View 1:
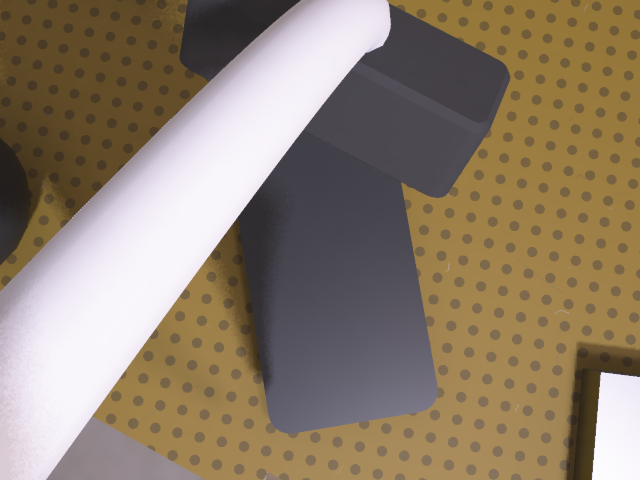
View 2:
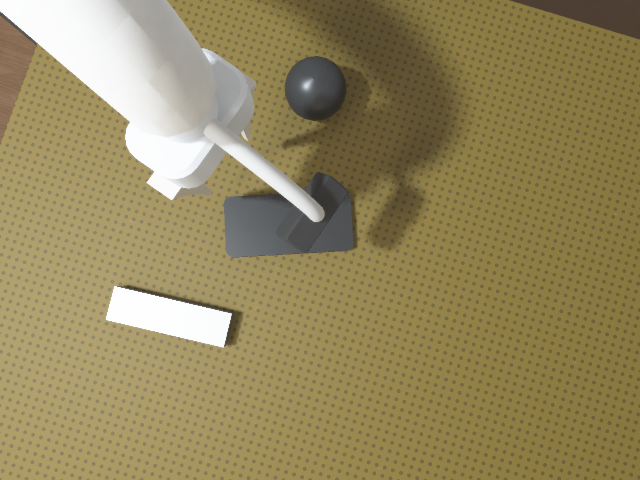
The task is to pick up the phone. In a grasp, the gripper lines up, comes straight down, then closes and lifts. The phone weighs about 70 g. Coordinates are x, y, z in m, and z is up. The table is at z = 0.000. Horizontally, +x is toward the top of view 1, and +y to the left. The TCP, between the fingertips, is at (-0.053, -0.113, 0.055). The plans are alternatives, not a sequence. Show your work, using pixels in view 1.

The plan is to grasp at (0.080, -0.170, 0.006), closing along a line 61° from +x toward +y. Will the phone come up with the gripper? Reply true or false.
Open fingertips: (276, 57) and (409, 130)
Their height above the table: 0.006 m
Way in: clear.
The fingers overlap it by 0.003 m from their tips.
They meet a corner or a slope.
That's too steep for friction to hold.
Answer: false

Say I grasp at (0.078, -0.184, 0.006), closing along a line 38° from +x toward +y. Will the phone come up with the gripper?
Open fingertips: (328, 39) and (422, 157)
Their height above the table: 0.006 m
Way in: clear.
The fingers overlap it by 0.003 m from their tips.
They only catch its edge, so the first finger pushes it aside.
Answer: No
